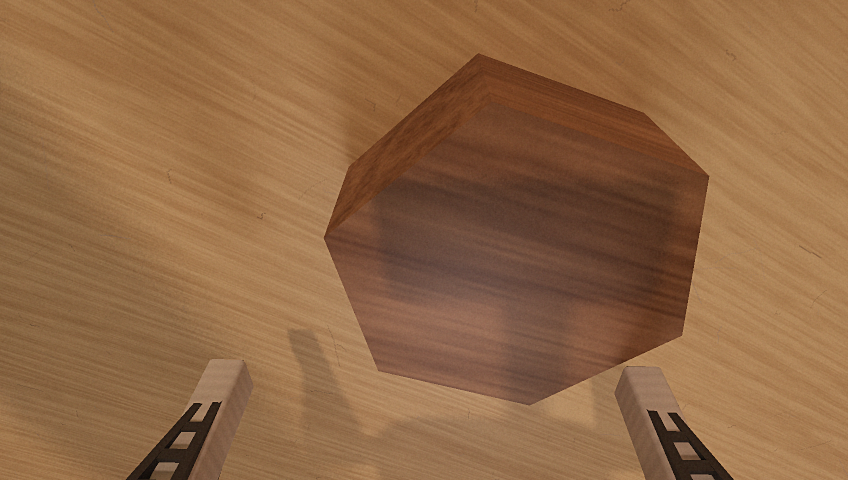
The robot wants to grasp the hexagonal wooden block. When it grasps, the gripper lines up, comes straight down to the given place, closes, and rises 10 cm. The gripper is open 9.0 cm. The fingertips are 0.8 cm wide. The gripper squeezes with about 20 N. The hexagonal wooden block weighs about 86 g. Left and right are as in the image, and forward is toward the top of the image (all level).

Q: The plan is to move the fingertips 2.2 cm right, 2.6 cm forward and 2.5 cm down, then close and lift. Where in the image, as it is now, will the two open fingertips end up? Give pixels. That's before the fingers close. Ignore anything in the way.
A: (345, 230) and (697, 234)

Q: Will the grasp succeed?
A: Yes.

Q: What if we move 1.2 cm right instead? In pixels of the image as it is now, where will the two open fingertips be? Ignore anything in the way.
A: (298, 374) and (667, 380)

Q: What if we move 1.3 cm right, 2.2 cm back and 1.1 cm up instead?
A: (305, 466) and (662, 474)
